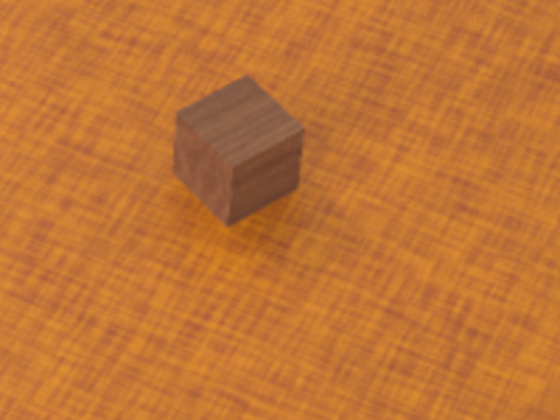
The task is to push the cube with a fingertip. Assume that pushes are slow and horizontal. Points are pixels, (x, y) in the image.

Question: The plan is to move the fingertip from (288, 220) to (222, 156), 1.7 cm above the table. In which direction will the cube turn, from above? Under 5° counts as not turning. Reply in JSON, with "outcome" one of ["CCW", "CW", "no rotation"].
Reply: {"outcome": "CW"}
